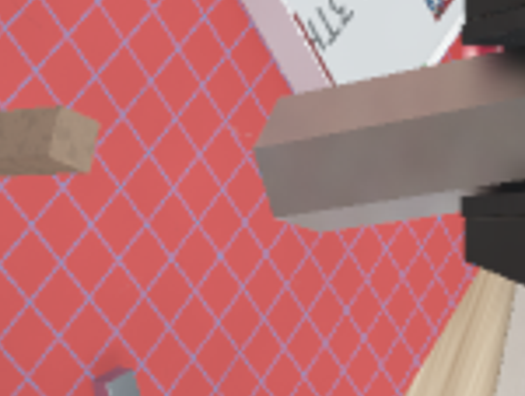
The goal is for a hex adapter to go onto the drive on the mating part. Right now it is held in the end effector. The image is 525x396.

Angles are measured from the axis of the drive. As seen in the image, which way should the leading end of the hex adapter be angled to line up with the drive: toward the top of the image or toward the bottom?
top

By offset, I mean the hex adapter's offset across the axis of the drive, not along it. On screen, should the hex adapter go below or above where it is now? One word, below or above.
above

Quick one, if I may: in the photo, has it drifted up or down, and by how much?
Down, 4 mm

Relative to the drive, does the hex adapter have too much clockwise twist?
No.

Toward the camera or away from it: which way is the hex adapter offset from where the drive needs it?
Away

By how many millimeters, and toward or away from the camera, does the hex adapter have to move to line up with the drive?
5 mm toward the camera.
